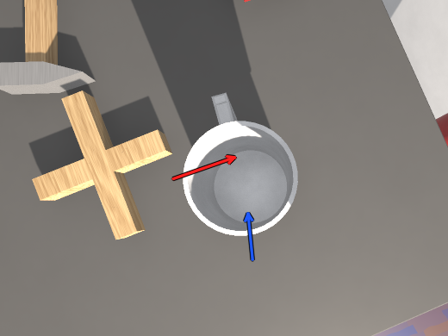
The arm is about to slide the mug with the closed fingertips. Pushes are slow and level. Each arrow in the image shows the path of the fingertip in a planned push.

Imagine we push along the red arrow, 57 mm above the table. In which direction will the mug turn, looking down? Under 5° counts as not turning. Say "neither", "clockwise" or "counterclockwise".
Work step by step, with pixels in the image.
The push goes from (173, 178) to (234, 157).
In the image, it goes mostly right.
The center of mass is at (245, 177).
The push's line passes above the center of mass.
Pushing right, above the center of mass, turns it clockwise.
Answer: clockwise
